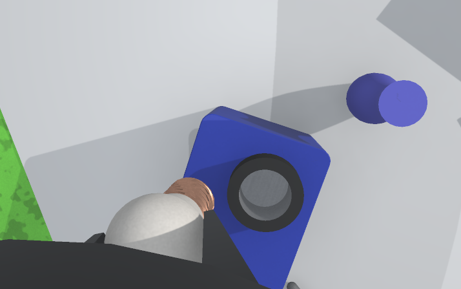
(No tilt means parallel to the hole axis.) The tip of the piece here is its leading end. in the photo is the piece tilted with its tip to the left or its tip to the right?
right
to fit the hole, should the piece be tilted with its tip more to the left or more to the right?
left
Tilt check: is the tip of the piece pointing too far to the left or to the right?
right
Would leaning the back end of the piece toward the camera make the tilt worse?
No
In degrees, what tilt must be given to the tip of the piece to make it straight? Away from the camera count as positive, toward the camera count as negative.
+6.9°
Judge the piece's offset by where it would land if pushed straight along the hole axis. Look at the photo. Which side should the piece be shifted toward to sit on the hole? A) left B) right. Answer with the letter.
B
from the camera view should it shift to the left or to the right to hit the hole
to the right
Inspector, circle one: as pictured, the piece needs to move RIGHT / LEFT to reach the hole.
Right
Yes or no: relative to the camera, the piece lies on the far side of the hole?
Yes
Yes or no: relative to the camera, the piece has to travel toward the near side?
Yes
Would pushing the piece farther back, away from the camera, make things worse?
Yes
